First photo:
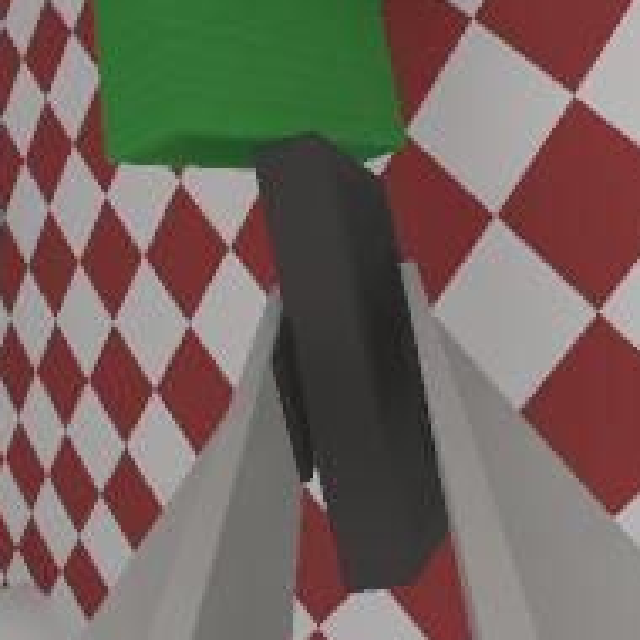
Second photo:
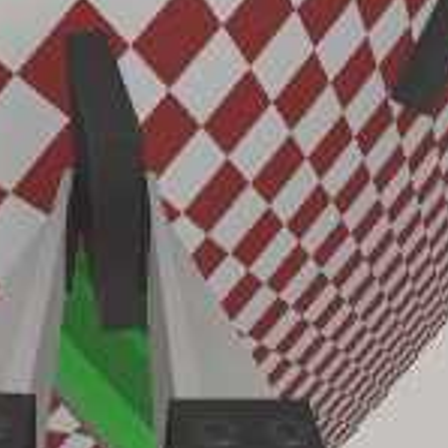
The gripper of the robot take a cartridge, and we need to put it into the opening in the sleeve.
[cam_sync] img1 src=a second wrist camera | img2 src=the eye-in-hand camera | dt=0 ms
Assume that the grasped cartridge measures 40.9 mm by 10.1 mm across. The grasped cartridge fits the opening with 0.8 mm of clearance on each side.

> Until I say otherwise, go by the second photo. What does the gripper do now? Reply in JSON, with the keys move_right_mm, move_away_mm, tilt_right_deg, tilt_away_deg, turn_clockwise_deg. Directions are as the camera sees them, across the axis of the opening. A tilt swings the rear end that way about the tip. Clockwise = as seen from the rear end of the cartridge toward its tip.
{"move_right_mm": 8.3, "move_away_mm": -9.1, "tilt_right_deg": 2, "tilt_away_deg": 3, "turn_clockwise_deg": -27}
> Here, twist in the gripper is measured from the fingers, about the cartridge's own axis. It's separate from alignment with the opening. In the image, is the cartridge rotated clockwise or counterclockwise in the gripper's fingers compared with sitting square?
counterclockwise
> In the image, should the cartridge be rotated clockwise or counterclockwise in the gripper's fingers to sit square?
clockwise
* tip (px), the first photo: (325, 164)
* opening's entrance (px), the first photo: (268, 155)
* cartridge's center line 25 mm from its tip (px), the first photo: (357, 311)
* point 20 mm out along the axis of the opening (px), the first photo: (289, 281)
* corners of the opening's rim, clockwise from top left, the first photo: (134, 159), (181, 136), (382, 151), (333, 169)
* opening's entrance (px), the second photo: (135, 301)
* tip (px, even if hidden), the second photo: (107, 272)
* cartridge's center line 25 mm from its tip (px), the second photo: (104, 209)
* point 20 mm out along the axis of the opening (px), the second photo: (139, 250)
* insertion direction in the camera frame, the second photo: [0.02, 0.74, 0.67]
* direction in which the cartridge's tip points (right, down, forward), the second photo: [0.06, 0.71, 0.70]
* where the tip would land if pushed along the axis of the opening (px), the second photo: (107, 275)
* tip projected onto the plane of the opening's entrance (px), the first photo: (324, 158)
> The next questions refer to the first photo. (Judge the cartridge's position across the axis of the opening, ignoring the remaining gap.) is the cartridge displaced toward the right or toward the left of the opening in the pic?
toward the right
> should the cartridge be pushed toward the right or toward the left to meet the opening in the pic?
toward the left
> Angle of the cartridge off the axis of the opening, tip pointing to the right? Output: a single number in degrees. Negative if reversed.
-2
